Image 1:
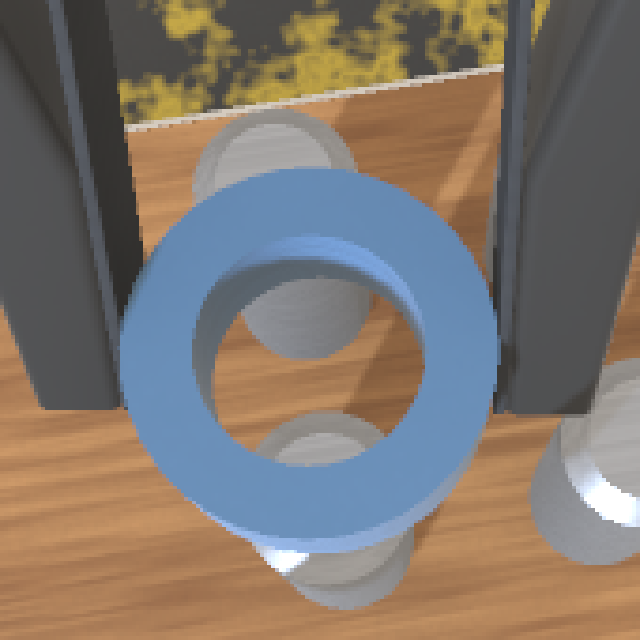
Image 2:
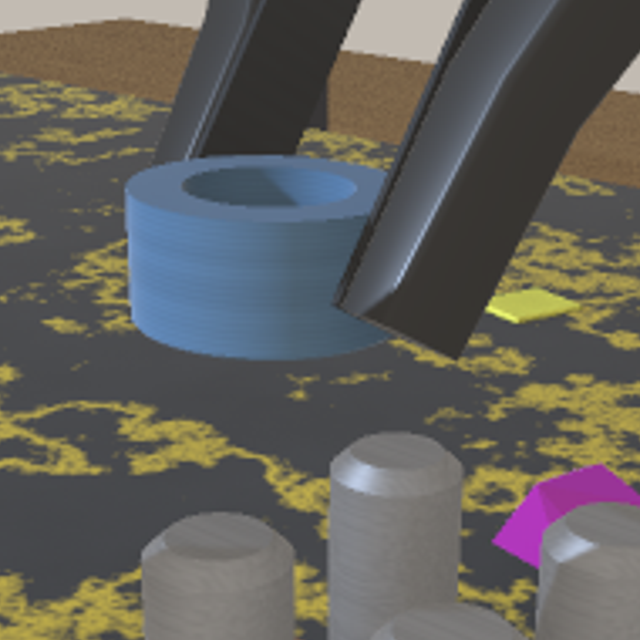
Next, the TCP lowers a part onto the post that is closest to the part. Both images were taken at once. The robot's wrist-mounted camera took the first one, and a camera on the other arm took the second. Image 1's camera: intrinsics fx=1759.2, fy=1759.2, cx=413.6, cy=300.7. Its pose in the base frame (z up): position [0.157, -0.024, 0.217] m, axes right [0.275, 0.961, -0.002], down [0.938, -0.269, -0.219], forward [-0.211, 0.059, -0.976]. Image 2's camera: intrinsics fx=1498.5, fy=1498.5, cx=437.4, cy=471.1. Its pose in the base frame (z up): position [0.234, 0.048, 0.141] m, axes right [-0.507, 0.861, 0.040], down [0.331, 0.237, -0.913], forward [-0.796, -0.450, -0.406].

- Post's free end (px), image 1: (324, 494)
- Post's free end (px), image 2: (218, 536)
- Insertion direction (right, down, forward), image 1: [0.00, 0.22, 0.98]
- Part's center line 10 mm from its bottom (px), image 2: (269, 199)
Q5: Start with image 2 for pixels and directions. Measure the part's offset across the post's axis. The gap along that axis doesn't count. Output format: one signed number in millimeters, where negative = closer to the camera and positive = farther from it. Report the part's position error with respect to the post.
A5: 3
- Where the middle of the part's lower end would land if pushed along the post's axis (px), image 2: (271, 521)
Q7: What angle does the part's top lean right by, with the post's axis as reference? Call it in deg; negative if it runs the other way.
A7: 0
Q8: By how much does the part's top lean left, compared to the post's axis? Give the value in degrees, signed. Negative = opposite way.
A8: 0
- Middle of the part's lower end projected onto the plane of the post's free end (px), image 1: (332, 424)
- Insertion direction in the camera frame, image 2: [-0.04, 0.91, 0.41]
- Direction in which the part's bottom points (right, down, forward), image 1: [0.00, 0.22, 0.98]
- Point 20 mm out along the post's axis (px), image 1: (309, 460)
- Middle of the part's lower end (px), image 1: (319, 381)
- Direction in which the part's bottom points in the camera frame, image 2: [-0.04, 0.91, 0.41]
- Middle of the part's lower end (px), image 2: (270, 315)
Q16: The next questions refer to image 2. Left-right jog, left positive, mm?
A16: 5 mm
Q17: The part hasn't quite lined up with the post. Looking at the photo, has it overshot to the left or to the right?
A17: It has overshot to the right.
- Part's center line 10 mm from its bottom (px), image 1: (310, 352)
